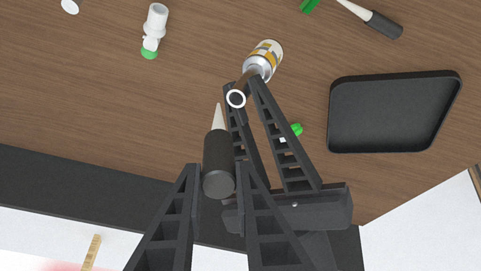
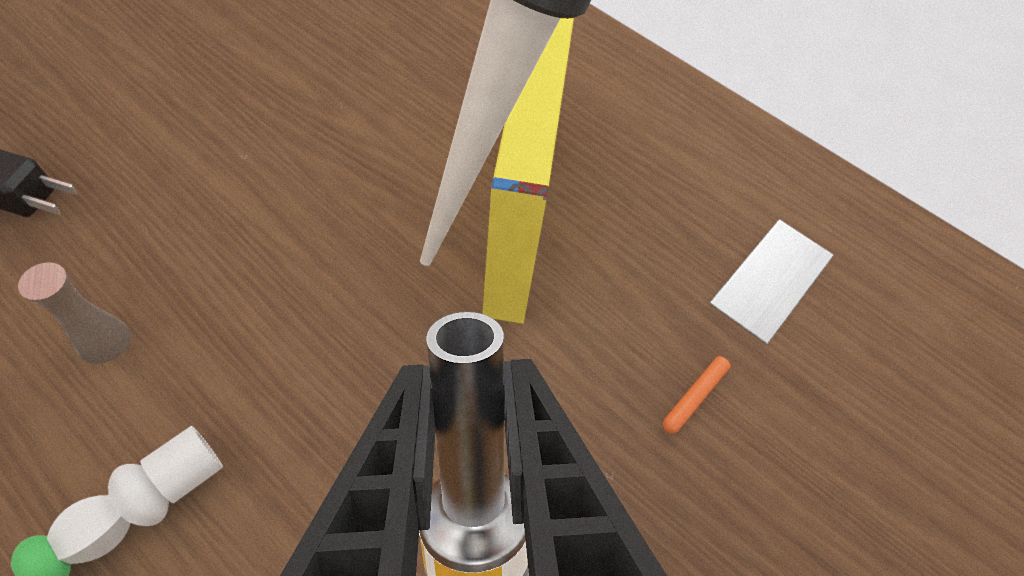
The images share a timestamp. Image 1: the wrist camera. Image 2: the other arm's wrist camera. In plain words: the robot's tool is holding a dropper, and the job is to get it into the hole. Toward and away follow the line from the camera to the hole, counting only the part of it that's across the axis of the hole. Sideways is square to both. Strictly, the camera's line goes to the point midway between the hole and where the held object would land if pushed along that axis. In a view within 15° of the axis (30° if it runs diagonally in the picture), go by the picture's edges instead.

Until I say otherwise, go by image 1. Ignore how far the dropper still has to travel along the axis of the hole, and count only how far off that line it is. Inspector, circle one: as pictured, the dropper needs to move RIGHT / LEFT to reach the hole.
Right

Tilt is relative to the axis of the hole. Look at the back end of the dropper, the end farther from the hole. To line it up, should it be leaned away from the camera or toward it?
Away

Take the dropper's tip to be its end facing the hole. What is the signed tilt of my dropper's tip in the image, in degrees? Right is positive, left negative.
-14.8°

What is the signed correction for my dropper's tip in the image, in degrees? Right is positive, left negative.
14.8°
